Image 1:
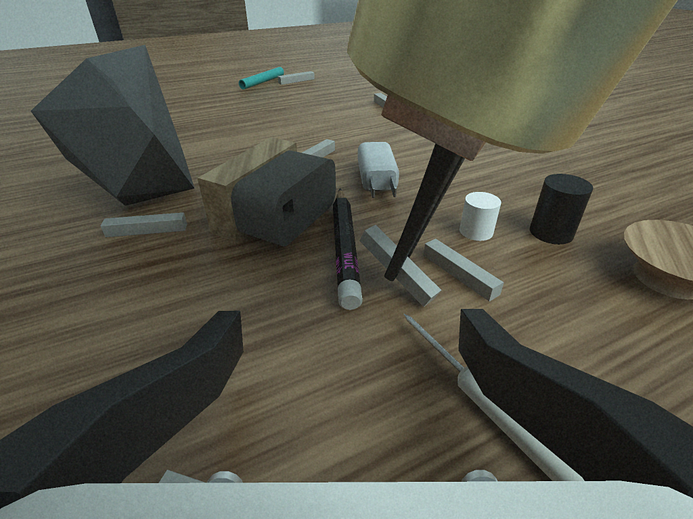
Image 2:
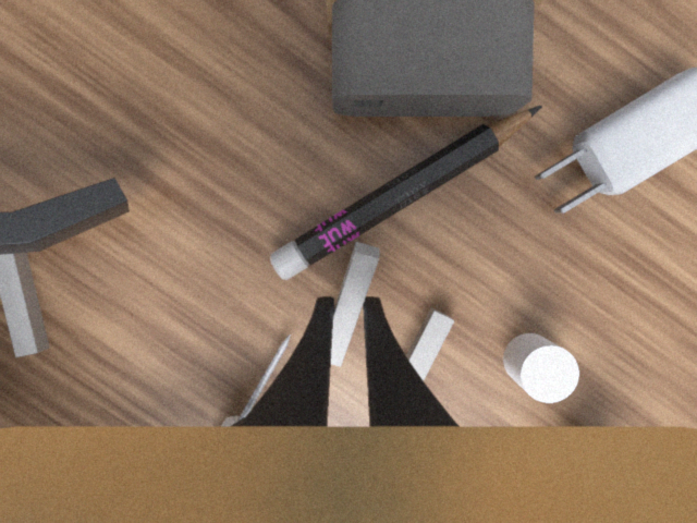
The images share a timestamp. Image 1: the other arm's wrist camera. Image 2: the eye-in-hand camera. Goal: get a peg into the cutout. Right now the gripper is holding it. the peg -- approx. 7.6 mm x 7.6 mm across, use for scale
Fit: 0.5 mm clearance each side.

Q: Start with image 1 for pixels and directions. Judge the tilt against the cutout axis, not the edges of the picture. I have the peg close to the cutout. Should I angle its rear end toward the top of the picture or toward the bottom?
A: Top

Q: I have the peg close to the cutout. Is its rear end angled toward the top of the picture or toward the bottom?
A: Bottom
